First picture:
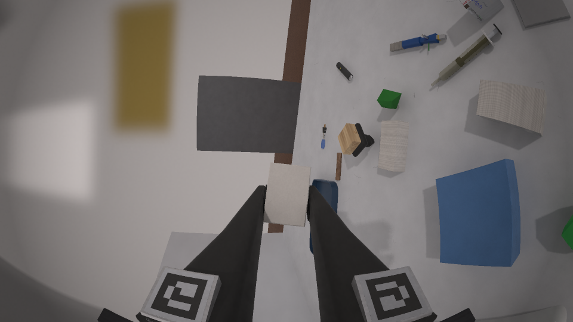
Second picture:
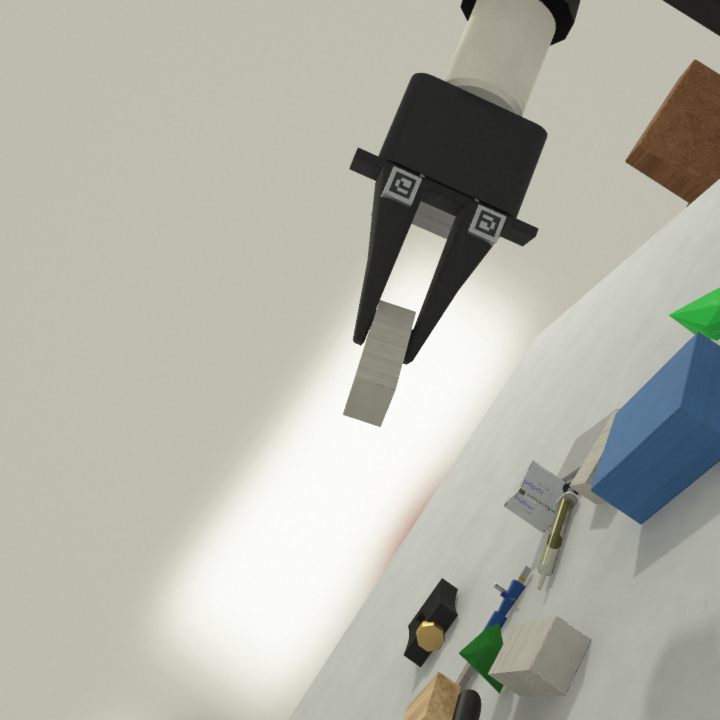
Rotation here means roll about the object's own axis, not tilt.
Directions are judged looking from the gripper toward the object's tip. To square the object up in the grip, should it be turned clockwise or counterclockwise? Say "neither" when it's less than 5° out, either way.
Counterclockwise
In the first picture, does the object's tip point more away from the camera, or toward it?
Away
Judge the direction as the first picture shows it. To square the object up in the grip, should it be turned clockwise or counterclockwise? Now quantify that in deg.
7° counterclockwise
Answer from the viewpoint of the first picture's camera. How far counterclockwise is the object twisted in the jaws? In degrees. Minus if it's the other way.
-7
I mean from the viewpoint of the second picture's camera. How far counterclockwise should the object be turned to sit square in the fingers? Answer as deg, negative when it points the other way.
-7
